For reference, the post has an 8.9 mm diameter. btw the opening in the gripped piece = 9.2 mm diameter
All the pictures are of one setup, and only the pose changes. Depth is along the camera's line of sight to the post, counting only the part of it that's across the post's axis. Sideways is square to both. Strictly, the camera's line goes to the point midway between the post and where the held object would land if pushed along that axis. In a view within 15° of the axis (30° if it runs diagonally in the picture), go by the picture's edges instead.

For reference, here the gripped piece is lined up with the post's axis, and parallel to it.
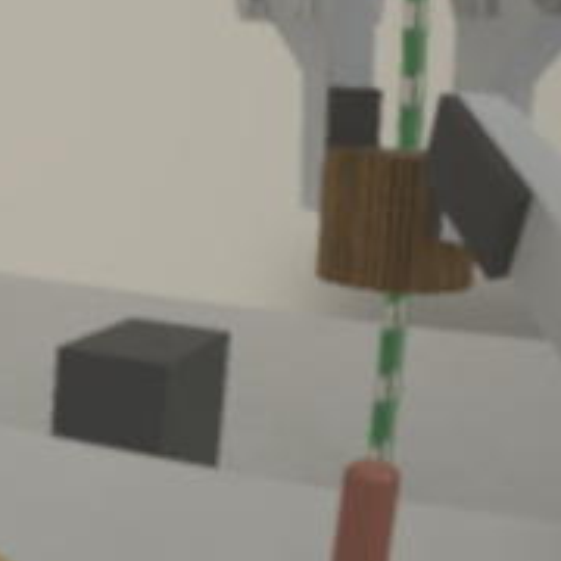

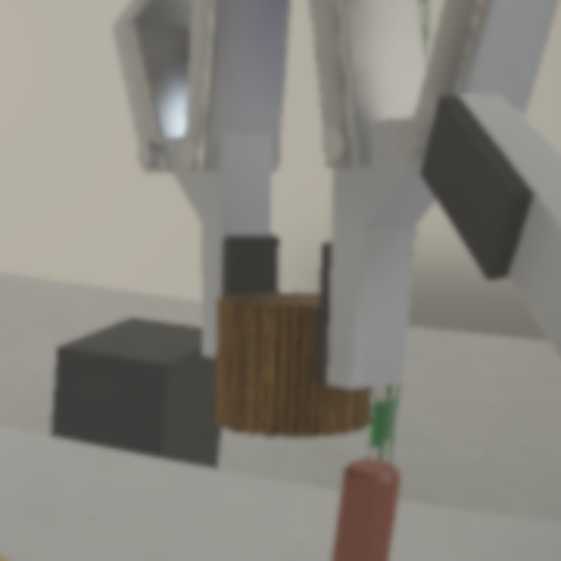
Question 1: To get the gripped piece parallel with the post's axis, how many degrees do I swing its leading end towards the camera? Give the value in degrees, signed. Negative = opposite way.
-5
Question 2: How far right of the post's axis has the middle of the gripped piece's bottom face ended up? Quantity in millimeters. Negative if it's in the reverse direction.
-13
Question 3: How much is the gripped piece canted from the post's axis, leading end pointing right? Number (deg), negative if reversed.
4
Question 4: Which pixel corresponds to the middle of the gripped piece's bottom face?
(291, 422)

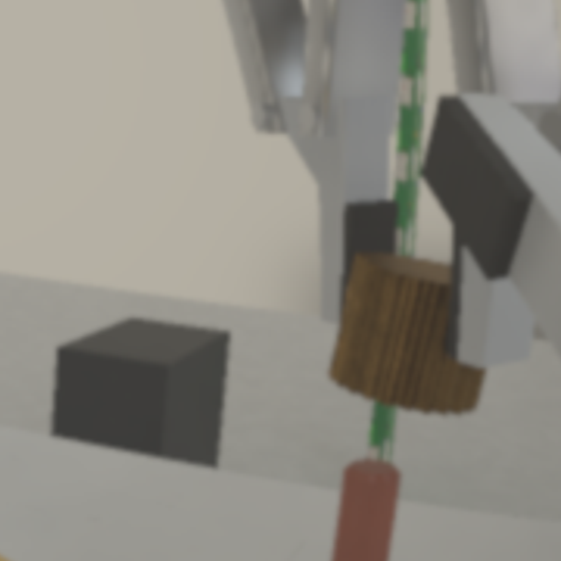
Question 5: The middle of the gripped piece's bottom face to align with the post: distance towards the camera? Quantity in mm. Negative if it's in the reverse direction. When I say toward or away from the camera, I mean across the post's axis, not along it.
3
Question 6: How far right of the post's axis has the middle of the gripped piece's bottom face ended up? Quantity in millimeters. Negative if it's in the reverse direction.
3
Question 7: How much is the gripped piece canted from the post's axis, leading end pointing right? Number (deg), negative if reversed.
-8
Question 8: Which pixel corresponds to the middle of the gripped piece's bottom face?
(402, 390)

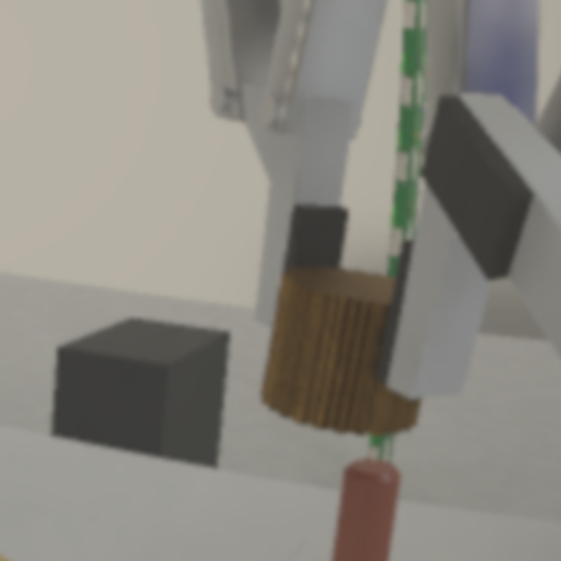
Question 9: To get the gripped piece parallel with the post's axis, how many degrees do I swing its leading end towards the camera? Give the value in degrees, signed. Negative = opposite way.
1
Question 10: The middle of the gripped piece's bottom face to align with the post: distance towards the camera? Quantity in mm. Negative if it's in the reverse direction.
-5
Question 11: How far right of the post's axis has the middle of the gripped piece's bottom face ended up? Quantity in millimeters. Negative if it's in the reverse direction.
-6
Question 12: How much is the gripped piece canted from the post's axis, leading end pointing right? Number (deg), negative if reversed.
-5
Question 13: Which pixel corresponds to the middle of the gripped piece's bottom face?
(338, 409)

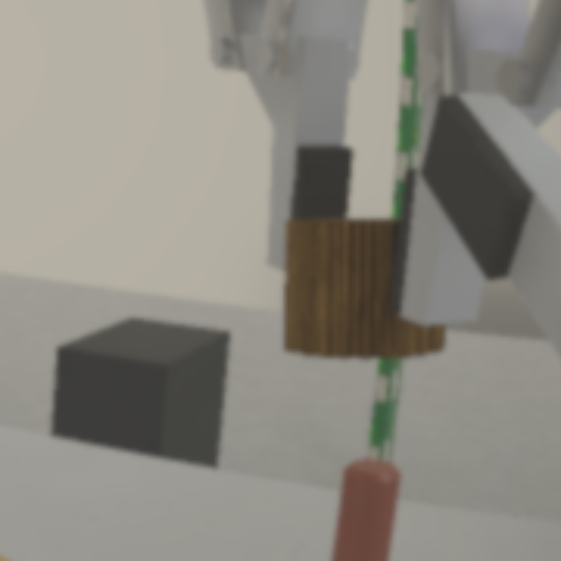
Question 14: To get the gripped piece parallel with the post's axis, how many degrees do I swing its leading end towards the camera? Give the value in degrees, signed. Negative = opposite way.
-6
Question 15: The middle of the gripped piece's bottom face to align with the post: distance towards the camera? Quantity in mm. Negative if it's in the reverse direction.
-5
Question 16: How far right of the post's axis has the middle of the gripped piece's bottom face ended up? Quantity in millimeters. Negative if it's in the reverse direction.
-3
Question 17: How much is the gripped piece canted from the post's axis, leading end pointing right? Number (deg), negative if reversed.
4
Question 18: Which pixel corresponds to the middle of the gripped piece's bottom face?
(363, 349)

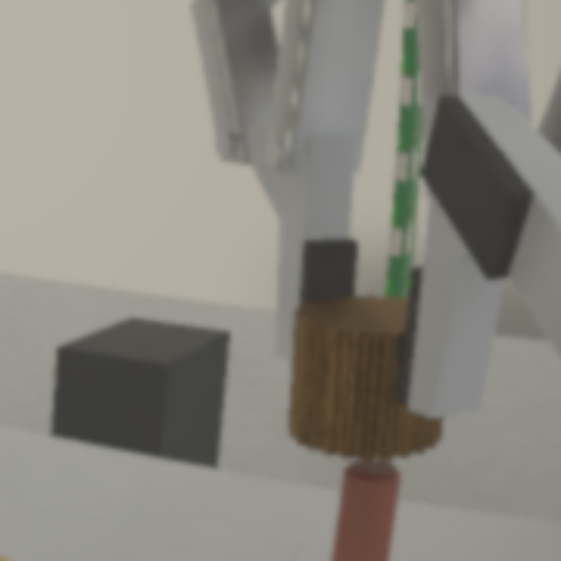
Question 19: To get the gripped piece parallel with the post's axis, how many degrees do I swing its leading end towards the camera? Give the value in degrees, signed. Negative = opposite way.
3
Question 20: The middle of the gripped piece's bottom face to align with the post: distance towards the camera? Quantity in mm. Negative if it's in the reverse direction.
1
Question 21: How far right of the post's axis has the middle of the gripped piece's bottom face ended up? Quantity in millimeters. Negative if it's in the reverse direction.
-2
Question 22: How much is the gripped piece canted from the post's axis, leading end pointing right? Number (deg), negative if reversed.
2
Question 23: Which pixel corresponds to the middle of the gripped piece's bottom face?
(364, 433)

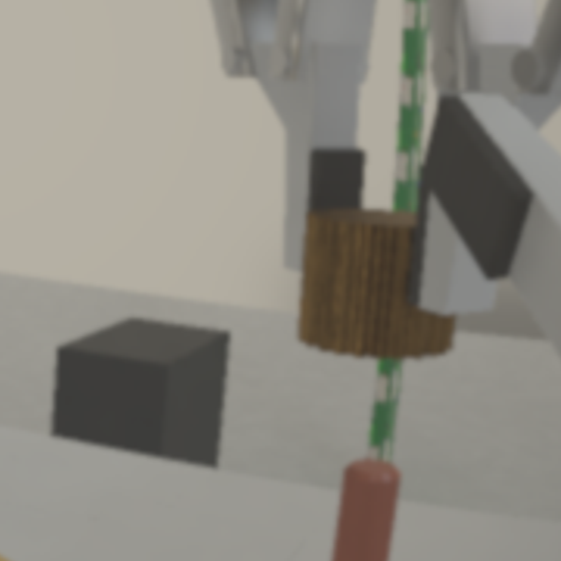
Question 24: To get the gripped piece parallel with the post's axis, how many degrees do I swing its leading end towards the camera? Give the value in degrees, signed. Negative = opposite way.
-1
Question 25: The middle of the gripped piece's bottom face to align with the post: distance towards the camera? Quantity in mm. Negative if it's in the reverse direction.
0
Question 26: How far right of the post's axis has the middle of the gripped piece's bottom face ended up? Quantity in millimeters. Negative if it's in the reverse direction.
-2
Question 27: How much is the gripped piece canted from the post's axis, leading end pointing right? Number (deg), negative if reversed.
1
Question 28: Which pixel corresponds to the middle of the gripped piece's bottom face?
(375, 342)

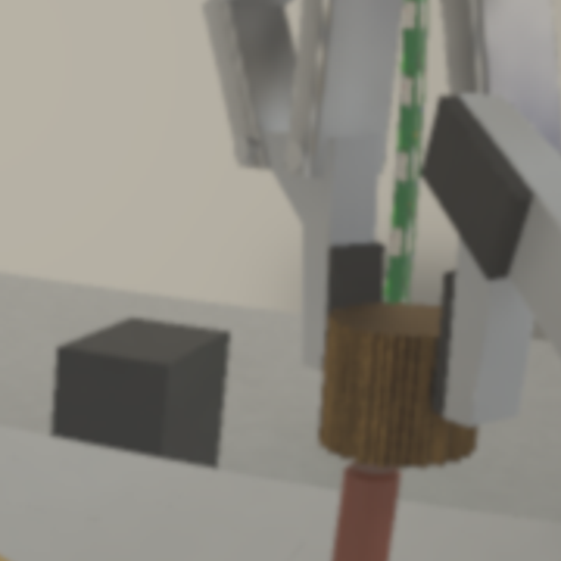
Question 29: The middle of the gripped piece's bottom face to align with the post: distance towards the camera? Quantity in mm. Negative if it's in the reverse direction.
-4
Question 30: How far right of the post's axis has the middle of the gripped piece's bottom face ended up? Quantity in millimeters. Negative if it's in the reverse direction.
3
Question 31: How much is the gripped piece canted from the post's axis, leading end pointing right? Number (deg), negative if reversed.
2
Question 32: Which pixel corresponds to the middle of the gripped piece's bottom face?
(397, 443)
